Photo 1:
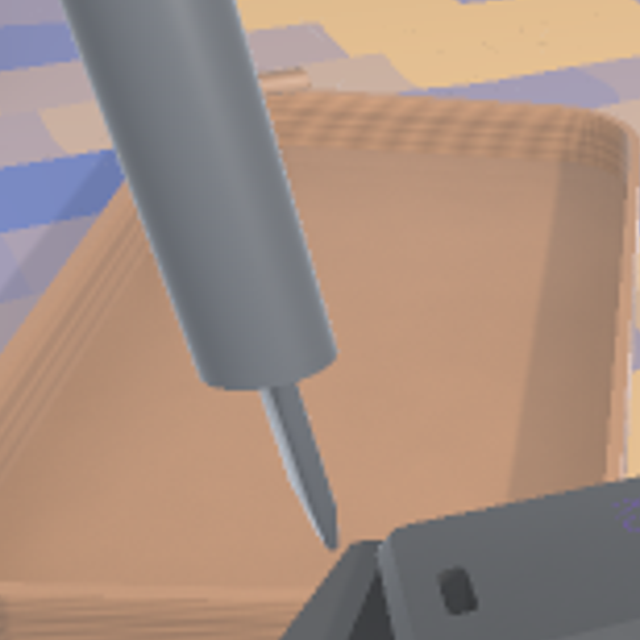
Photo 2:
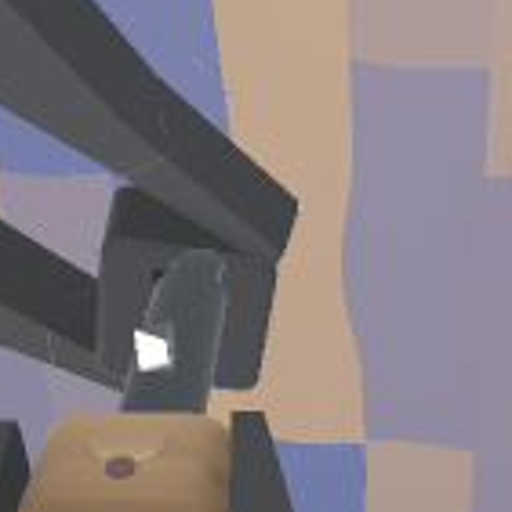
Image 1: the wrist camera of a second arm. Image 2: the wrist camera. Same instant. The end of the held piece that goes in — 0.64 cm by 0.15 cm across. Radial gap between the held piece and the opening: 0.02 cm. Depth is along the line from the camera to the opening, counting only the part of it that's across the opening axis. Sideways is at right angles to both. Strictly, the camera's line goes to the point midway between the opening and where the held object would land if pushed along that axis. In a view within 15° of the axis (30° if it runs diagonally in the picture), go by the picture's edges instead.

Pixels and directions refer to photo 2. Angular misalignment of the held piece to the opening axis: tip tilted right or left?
Right

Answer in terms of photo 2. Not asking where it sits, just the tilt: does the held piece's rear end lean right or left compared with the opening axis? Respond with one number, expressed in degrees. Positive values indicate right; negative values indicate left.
-4.4

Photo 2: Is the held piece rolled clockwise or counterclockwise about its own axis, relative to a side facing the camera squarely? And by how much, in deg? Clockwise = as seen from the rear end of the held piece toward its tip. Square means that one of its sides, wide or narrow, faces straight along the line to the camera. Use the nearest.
Counterclockwise, 17.3°

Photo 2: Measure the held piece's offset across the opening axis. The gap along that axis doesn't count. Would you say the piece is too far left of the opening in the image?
No

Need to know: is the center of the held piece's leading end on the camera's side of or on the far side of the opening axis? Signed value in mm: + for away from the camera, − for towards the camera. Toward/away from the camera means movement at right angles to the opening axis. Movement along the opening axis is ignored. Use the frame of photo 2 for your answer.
-7.0

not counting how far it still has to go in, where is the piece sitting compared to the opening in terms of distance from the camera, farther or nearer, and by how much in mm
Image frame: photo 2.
nearer, 7.0 mm

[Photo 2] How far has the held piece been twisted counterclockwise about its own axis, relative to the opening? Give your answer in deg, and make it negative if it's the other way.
11.3

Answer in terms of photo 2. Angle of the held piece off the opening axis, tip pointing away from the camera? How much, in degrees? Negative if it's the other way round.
1.4
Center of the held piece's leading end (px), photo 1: (328, 541)
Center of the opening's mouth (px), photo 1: (457, 590)
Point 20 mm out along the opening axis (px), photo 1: (385, 286)
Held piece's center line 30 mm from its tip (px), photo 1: (157, 23)
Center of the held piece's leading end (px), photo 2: (201, 251)
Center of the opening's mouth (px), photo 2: (177, 279)
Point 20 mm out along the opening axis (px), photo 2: (168, 360)
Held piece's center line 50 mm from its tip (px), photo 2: (143, 489)
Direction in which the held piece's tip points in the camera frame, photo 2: [0.00, -0.64, 0.76]
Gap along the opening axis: 4.1 mm
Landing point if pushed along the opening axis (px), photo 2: (202, 236)
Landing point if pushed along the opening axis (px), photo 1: (344, 596)

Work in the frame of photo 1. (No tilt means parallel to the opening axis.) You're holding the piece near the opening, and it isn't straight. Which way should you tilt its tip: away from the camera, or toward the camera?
toward

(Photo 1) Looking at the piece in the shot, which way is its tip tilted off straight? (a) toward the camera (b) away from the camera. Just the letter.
b
